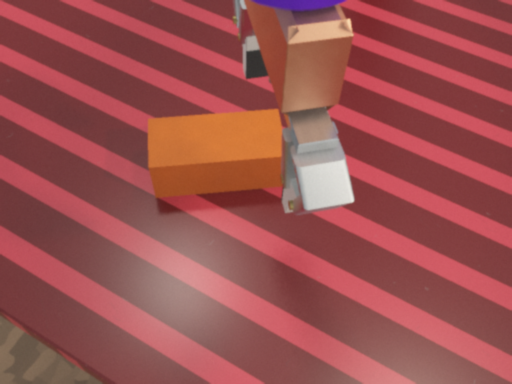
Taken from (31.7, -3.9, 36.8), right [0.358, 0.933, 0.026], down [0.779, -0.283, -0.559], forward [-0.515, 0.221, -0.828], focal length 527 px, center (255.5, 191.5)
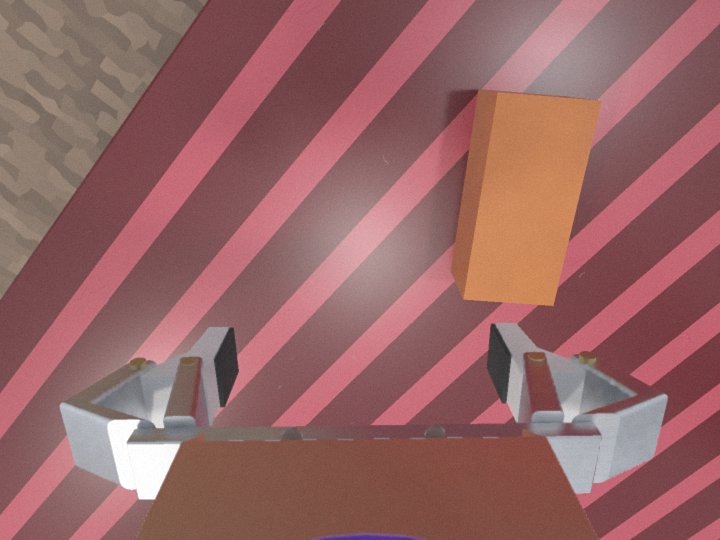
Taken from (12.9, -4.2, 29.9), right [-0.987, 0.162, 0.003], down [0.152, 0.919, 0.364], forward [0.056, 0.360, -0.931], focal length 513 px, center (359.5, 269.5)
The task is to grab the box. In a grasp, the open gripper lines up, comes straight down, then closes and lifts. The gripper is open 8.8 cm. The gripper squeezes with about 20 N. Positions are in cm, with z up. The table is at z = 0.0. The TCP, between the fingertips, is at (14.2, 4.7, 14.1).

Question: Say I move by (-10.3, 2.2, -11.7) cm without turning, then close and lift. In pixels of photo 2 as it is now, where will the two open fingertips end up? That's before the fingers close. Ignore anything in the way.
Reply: (468, 251) and (624, 249)

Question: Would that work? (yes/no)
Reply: no

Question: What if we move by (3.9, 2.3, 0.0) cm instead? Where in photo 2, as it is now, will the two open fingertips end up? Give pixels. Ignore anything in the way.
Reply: (151, 418) and (388, 415)

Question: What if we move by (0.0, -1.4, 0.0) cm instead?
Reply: (226, 314) and (485, 310)
